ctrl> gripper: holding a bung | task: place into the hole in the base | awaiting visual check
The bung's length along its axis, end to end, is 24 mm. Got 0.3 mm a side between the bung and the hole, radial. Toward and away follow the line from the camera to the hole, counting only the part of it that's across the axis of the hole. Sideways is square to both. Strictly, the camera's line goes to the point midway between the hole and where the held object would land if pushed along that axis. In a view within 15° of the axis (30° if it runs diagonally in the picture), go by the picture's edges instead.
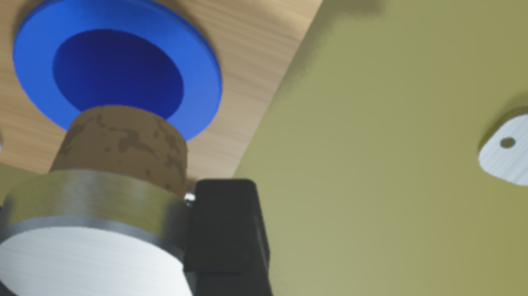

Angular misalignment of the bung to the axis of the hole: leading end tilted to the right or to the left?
left

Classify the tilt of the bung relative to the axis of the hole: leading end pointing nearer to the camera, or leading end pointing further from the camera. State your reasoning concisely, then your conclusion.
Leading end at (129, 144)
20 mm back along its center line: (102, 253)
If it were straight, that would be at (101, 245)
The difference has a component of 8.2 px further from the camera
At about 4.21 px/mm, that's 8.2 / 4.21 = 1.9 mm
Its rear end leans asin(1.9 / 20) = 5° that way, so its leading end points nearer to the camera
Answer: nearer
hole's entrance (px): (119, 81)
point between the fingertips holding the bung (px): (109, 218)
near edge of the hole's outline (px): (132, 33)
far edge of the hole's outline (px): (107, 124)
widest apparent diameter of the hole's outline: 136 px
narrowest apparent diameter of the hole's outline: 93 px
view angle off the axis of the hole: 43°
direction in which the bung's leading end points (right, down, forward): [0.00, -0.81, 0.58]
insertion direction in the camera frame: [-0.02, -0.75, 0.66]

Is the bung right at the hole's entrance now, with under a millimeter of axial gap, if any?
no
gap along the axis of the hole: 12.2 mm
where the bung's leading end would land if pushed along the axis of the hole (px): (143, 92)
